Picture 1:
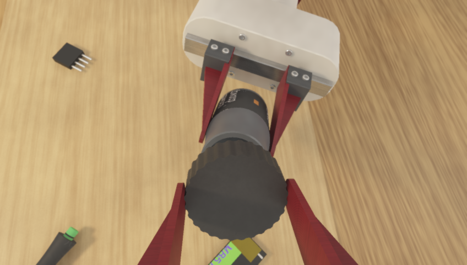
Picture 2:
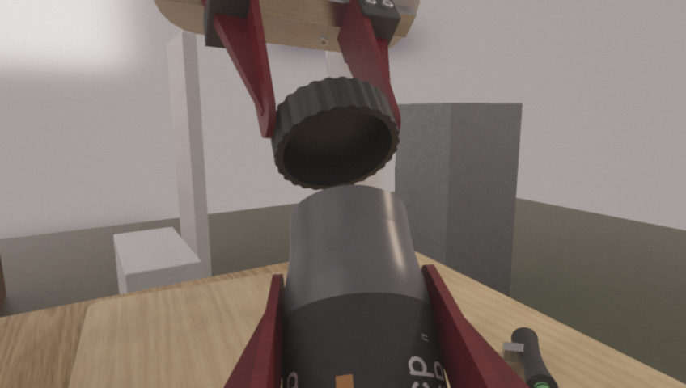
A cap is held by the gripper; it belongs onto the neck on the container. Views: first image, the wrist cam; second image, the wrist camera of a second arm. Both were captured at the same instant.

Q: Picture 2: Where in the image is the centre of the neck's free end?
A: [347, 218]
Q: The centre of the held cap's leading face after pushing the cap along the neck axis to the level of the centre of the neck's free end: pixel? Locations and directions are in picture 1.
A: [238, 158]
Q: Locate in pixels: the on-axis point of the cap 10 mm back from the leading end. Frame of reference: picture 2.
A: [332, 130]
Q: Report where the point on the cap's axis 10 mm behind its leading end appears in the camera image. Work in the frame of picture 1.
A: [236, 196]
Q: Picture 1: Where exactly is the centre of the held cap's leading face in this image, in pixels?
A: [234, 182]
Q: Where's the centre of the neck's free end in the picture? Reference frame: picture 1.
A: [233, 163]
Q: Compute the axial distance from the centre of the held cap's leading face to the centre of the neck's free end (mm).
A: 24 mm
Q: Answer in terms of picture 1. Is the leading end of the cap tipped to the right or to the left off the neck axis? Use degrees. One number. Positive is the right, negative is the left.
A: -9
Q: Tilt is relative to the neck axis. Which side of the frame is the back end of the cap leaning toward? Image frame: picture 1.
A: Right
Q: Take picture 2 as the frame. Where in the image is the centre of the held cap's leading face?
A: [338, 152]
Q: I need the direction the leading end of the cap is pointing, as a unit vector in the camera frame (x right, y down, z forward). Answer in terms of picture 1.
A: [-0.07, -0.41, 0.91]
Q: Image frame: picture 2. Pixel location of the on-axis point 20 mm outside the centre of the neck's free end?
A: [342, 167]
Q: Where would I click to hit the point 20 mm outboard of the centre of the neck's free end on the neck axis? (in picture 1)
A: [230, 184]
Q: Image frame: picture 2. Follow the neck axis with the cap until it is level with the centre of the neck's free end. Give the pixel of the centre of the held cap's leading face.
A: [343, 212]
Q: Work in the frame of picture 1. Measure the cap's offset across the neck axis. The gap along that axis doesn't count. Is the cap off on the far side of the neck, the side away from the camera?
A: No
